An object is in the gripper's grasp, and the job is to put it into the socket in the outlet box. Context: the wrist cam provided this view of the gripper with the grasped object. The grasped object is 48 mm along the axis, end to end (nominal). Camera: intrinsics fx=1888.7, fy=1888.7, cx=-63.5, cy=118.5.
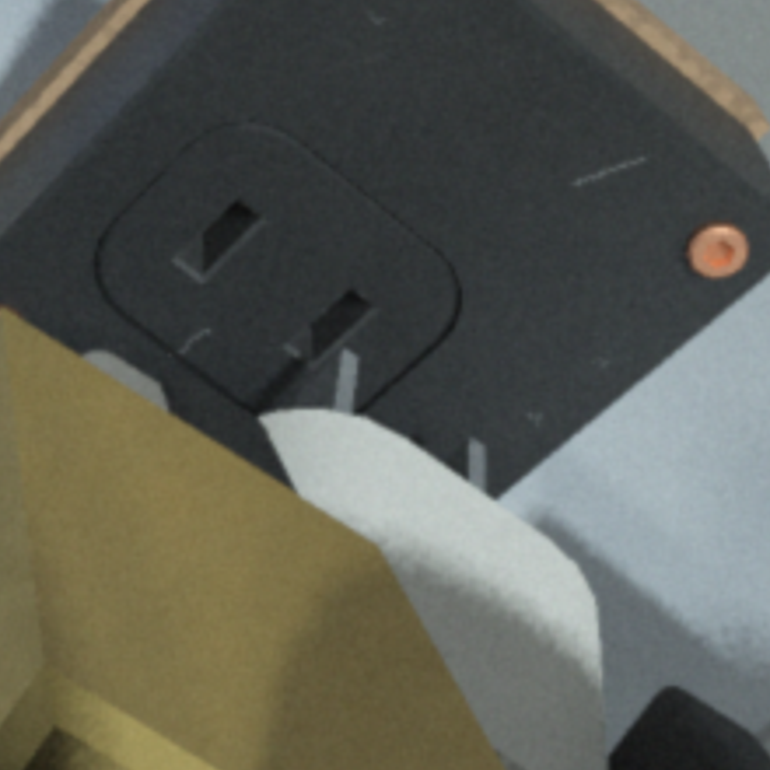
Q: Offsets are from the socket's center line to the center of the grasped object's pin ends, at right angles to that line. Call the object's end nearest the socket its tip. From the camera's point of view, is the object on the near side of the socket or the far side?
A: The far side.

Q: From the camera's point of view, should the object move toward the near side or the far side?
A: Toward the near side.

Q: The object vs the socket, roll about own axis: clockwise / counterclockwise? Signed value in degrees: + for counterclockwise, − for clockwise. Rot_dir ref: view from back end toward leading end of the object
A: 6

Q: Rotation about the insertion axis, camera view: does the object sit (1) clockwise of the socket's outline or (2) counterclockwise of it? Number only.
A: 2

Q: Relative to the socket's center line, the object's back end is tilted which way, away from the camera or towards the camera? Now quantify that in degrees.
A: 0°

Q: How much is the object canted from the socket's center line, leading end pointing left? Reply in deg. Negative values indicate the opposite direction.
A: -7

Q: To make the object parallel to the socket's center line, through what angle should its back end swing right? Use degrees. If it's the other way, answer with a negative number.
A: 7

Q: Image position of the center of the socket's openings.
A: (275, 284)

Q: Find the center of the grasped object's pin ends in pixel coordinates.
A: (390, 418)

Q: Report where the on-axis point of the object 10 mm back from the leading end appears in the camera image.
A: (383, 491)

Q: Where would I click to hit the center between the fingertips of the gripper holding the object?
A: (356, 706)

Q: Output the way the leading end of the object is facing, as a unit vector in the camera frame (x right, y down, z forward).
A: [0.26, -0.42, 0.87]

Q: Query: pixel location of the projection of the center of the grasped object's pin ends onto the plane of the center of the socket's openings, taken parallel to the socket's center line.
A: (382, 365)
